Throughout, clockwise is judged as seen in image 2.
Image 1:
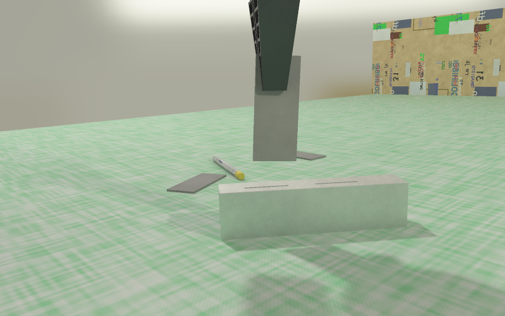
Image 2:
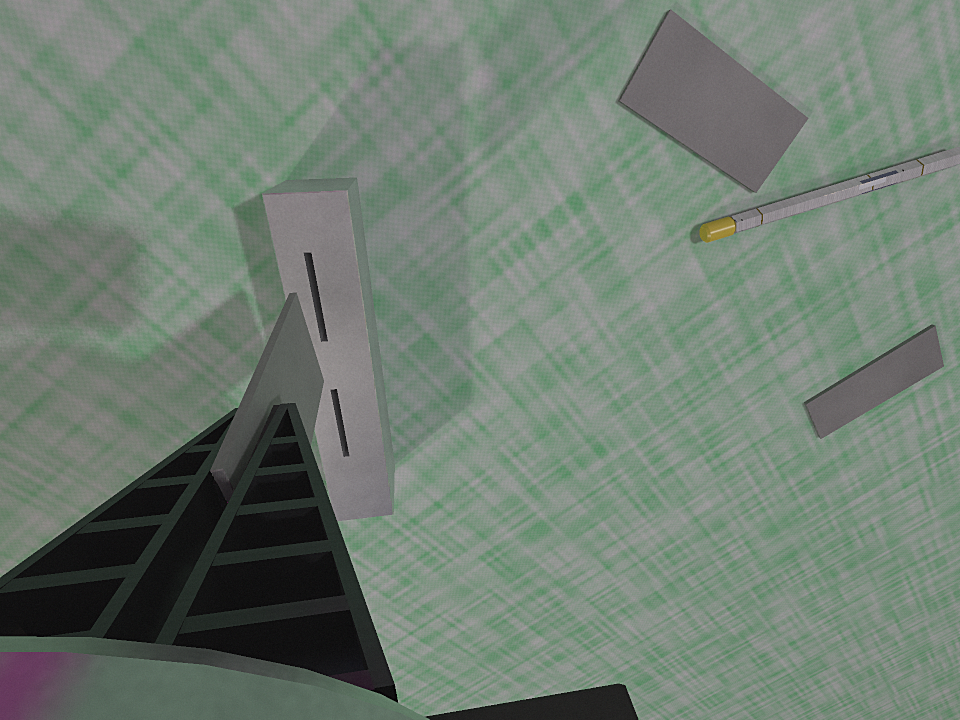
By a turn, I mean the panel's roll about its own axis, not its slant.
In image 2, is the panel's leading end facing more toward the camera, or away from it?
away
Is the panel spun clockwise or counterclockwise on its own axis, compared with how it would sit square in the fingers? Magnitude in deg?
4 degrees counterclockwise
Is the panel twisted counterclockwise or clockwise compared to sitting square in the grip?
counterclockwise
